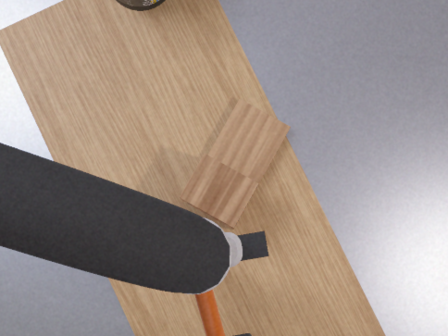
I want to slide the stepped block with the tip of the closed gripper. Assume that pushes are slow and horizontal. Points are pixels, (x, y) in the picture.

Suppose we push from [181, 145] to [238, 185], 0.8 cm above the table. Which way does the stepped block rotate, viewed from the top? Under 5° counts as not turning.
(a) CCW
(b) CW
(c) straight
b
